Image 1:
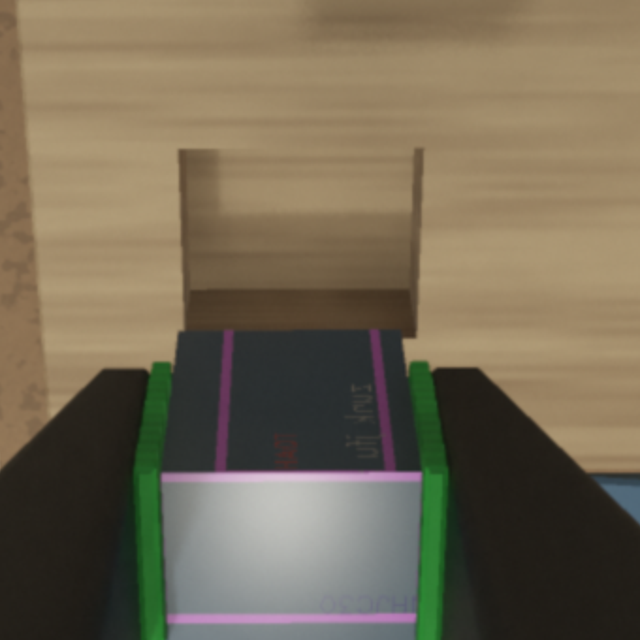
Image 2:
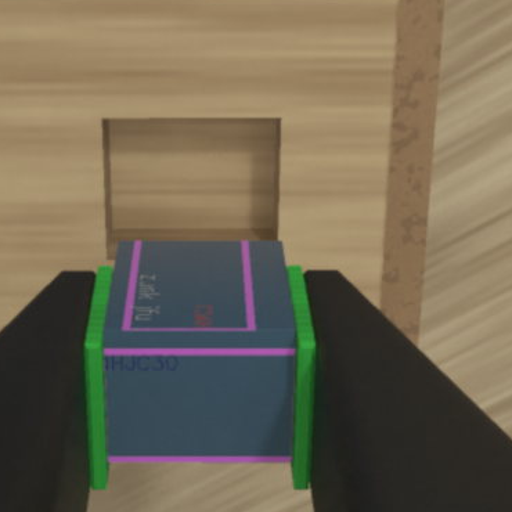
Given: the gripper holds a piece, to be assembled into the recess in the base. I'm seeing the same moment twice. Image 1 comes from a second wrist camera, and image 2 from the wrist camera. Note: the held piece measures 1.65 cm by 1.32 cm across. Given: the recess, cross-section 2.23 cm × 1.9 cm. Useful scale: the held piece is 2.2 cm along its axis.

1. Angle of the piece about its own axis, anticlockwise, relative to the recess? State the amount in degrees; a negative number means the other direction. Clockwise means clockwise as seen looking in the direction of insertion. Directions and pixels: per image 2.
0
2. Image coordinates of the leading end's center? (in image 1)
[289, 408]
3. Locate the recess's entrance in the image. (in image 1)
[300, 246]
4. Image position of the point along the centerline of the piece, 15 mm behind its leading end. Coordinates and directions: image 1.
[290, 508]
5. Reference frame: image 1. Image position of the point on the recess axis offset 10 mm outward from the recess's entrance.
[301, 288]
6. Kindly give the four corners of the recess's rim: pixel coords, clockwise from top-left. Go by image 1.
[177, 148], [424, 147], [417, 338], [184, 339]
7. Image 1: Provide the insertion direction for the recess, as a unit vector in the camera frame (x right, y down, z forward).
[0.01, -0.48, 0.88]
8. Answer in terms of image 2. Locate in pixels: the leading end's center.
[200, 300]
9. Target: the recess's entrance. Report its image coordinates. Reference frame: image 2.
[191, 190]
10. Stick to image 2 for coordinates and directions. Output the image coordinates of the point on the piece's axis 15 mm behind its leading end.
[199, 364]
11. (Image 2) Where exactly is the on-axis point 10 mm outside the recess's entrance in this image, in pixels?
[191, 217]
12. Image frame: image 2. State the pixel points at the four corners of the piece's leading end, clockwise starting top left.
[118, 240], [282, 240], [279, 358], [122, 357]
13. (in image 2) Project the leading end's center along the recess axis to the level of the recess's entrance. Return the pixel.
[200, 194]
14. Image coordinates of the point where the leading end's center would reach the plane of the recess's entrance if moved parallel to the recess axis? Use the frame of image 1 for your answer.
[288, 241]
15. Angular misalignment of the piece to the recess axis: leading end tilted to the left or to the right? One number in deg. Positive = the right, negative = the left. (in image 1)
0
